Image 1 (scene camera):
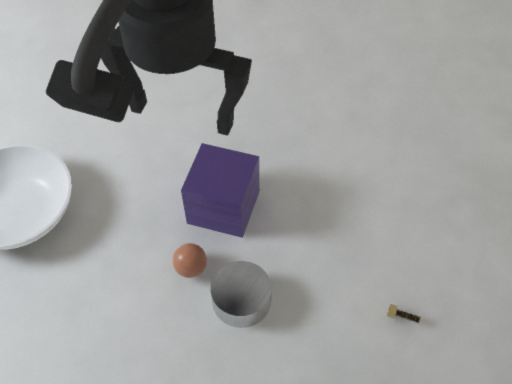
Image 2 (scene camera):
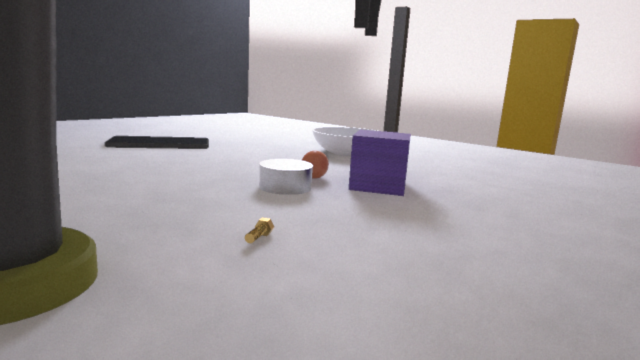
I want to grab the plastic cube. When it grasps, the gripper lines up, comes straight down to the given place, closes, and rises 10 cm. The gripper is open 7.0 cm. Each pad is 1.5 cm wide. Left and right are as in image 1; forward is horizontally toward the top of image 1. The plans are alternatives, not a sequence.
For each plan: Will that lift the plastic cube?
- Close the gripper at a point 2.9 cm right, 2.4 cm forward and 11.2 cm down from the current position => No.
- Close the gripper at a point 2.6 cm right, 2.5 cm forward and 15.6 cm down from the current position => Yes.
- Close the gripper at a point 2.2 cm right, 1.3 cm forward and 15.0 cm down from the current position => Yes.
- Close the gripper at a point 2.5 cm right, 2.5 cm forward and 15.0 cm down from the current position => Yes.
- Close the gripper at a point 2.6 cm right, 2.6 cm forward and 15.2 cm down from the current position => Yes.
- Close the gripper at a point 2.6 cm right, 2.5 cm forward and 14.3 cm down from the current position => Yes.
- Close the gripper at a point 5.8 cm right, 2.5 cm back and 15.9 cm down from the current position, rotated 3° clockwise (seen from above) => No.
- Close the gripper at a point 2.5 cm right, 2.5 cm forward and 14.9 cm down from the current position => Yes.
